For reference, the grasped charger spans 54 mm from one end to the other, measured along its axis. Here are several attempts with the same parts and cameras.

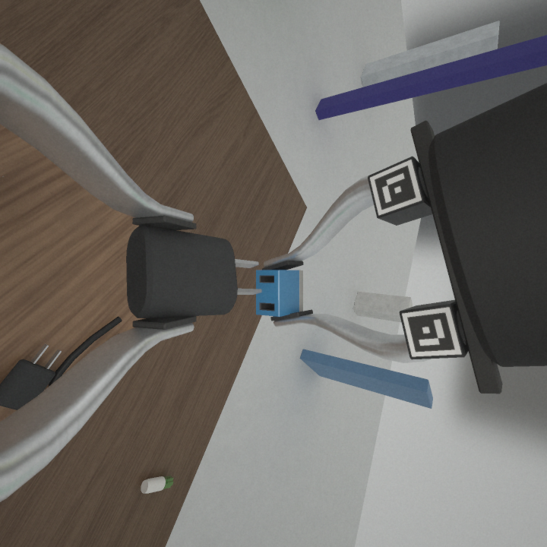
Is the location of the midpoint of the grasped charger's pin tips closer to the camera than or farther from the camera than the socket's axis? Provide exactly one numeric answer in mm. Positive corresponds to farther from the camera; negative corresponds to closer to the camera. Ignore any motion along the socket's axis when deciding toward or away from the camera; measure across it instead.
+3.7

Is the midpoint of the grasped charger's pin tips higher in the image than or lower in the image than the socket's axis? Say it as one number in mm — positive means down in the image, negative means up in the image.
-7.0

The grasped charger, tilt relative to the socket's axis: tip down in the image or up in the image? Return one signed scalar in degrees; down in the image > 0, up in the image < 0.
+5

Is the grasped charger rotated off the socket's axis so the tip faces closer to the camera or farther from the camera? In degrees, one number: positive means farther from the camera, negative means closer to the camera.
-12
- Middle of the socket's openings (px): [266, 292]
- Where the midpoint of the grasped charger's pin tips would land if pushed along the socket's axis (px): [259, 278]
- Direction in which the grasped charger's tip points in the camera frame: [0.70, 0.06, 0.71]

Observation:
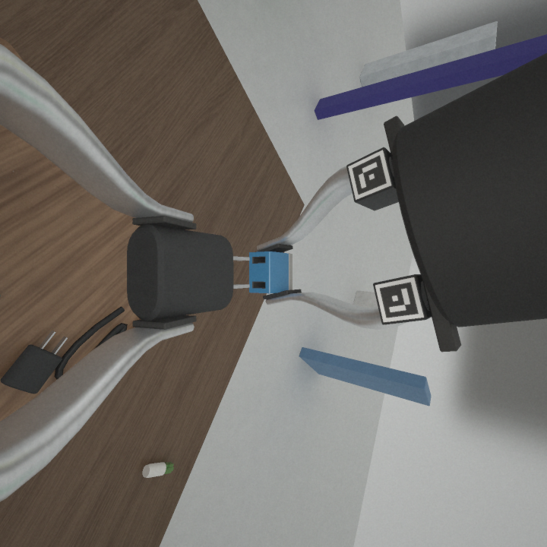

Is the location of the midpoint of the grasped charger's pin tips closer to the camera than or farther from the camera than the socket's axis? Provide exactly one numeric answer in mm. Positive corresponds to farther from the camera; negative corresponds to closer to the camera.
0.0

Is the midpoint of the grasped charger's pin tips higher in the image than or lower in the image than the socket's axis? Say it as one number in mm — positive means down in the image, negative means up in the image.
0.0

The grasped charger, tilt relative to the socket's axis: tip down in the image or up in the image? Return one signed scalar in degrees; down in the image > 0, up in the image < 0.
0

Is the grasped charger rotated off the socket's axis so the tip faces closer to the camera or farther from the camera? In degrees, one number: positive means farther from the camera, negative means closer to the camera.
0
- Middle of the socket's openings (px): [258, 272]
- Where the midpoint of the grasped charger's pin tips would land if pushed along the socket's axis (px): [258, 272]
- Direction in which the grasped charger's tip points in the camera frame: [0.54, 0.00, 0.84]

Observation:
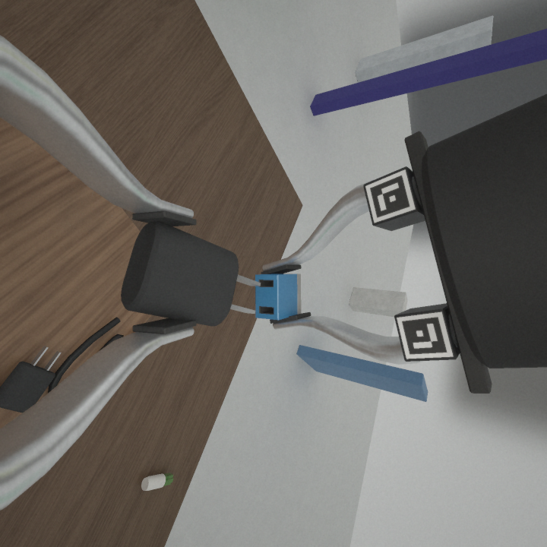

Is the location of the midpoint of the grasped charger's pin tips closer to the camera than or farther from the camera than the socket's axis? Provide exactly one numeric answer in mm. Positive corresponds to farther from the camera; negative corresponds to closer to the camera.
+2.3

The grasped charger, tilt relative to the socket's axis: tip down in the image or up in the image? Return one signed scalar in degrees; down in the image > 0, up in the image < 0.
+19

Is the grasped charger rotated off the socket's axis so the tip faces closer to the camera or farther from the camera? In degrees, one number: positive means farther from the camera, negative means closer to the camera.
-10
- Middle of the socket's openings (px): [266, 296]
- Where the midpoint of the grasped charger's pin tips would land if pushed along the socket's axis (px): [262, 296]
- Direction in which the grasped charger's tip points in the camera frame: [0.68, 0.28, 0.68]

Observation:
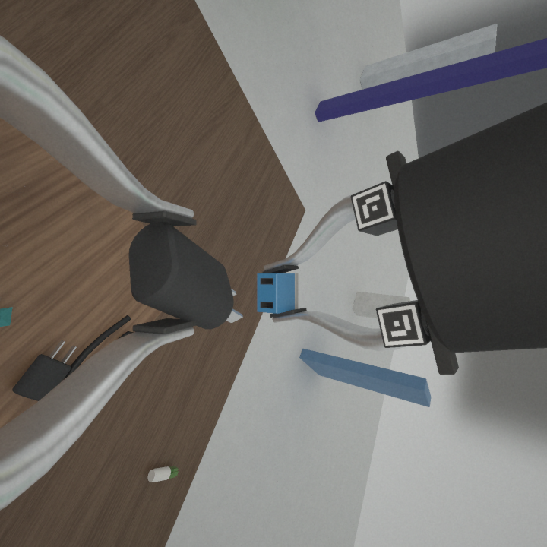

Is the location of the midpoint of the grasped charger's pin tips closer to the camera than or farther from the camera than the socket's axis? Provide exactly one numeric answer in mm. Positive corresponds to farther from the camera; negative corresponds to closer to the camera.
+3.6

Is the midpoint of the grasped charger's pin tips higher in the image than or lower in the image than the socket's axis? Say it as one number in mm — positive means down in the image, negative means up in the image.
+4.9

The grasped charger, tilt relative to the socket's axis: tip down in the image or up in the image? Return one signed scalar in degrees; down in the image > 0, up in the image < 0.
+22

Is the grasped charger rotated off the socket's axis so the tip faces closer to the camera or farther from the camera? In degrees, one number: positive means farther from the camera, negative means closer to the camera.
+10
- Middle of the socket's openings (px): [266, 293]
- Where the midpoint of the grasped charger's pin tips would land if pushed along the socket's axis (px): [262, 303]
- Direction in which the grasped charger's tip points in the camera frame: [0.41, 0.40, 0.82]
